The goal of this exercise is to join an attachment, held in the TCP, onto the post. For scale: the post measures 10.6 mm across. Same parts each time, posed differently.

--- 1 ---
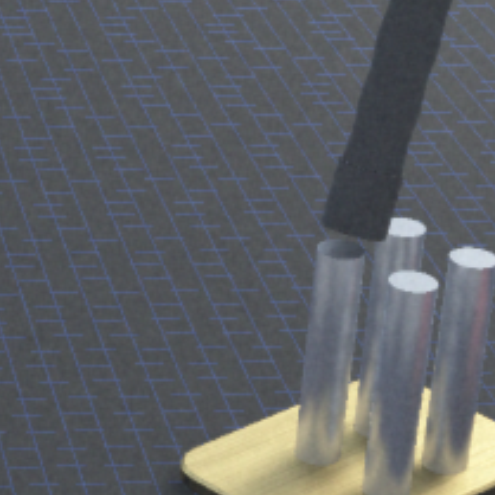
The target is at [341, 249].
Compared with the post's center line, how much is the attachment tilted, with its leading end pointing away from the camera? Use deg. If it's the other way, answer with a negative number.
-14

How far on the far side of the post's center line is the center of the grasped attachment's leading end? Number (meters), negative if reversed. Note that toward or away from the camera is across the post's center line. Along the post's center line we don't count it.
0.0034

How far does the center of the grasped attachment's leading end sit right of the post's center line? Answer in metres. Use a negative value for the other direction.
0.0020

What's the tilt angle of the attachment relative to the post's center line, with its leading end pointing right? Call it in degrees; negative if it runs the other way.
-9

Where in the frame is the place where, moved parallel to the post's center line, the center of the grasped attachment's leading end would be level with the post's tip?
[351, 244]

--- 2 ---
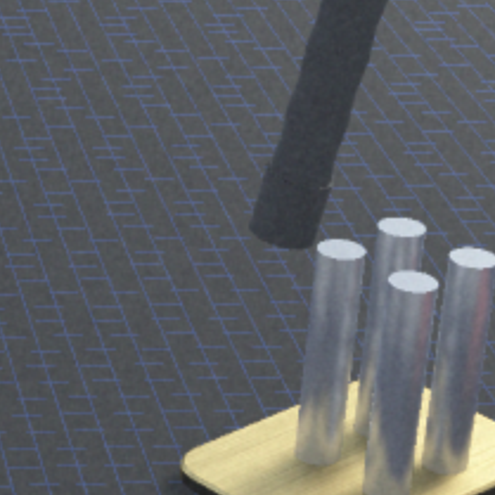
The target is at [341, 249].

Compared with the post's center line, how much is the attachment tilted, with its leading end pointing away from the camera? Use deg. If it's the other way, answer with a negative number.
-3

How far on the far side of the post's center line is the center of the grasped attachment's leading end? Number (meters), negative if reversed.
-0.0043

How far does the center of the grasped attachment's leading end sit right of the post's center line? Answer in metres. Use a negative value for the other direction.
-0.0134

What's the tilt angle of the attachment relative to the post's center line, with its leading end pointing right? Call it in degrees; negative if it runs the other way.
-10

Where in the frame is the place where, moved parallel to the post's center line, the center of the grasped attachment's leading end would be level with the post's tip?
[279, 251]

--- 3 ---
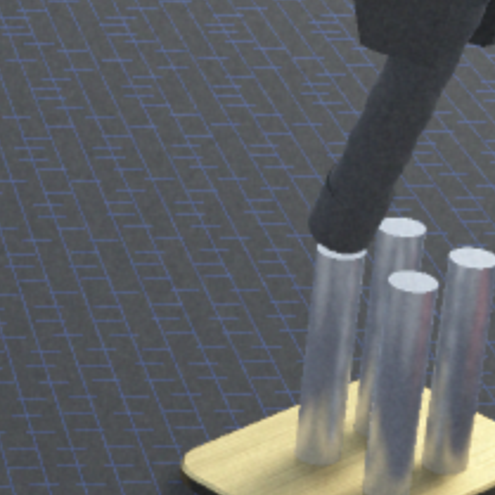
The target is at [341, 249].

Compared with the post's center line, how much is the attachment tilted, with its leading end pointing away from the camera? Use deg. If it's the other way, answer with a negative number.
26

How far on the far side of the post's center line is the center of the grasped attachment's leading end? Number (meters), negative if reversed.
-0.0024

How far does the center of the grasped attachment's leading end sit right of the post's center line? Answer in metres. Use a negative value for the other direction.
-0.0007

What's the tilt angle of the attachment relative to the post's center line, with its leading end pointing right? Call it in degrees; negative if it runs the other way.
-13

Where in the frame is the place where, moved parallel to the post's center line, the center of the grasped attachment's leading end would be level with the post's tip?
[337, 253]

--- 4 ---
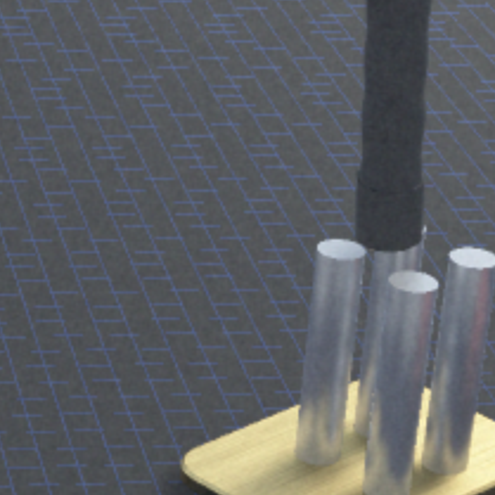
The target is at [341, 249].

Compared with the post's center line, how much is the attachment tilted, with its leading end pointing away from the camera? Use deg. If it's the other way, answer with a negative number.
6

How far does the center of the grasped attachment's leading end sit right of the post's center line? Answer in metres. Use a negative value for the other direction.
0.0097

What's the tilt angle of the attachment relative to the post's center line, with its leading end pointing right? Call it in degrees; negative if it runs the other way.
4

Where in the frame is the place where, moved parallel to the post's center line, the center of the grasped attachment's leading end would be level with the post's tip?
[386, 250]

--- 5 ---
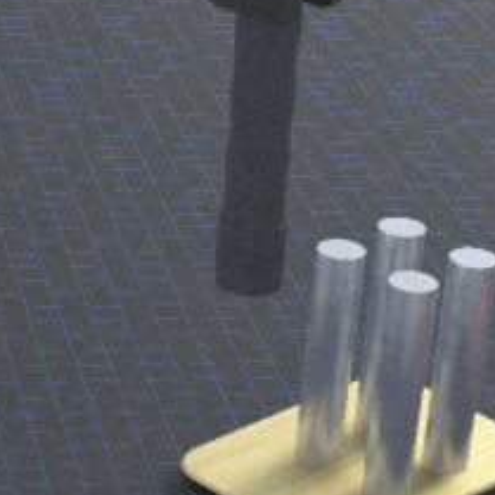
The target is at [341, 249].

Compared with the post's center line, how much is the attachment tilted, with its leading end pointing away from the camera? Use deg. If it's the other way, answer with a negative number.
-1

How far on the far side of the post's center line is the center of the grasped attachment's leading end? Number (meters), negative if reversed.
-0.0250

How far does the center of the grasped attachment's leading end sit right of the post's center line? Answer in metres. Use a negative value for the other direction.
-0.0190

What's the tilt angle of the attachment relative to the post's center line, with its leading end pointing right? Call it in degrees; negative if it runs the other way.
1

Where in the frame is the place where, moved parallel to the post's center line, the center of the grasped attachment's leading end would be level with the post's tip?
[247, 288]

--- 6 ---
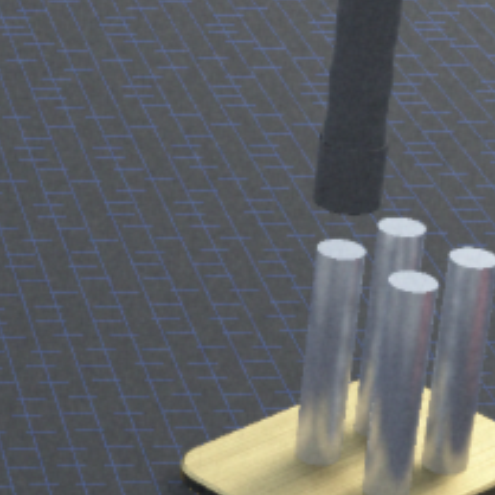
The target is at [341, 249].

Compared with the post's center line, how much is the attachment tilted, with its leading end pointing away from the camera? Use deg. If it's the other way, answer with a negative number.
0

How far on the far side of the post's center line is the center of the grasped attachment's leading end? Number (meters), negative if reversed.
0.0000

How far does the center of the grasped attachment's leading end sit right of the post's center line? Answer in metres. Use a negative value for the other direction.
0.0000

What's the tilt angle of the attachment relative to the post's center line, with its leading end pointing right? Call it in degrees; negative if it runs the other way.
0

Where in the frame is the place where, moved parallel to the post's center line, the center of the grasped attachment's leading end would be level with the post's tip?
[341, 249]

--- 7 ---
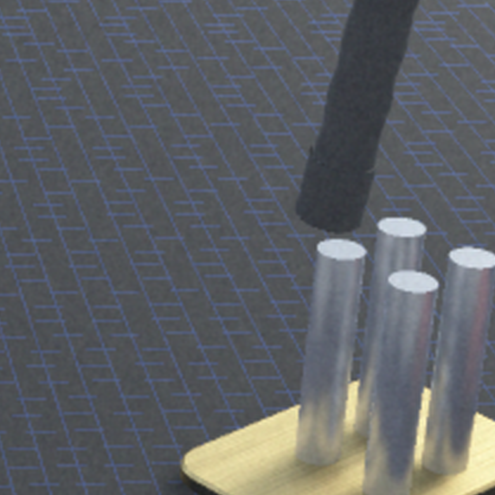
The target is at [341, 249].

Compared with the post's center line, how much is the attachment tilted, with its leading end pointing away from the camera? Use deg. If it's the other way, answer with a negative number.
5

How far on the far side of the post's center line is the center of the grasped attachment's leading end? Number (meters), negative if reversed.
-0.0036

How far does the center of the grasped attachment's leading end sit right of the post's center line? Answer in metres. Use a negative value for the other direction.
-0.0037

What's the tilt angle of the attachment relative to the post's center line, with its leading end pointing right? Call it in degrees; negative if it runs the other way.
-7

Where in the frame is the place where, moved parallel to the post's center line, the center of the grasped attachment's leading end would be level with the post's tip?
[323, 254]

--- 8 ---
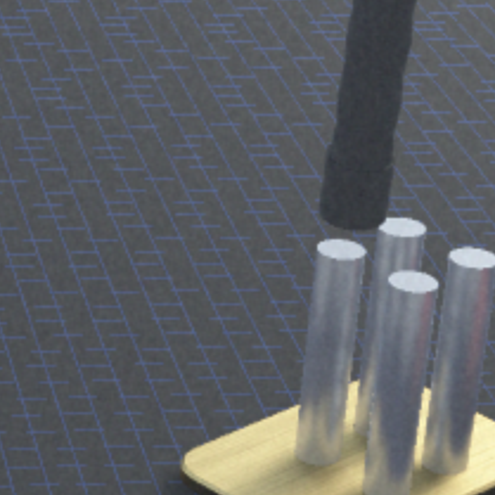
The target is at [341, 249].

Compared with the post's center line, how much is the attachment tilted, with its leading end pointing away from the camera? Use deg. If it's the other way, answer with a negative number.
7

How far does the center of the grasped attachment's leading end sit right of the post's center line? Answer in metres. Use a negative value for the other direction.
0.0015

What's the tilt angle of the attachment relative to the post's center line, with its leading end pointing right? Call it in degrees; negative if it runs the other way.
-2

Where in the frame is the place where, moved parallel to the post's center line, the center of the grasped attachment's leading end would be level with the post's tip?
[348, 249]
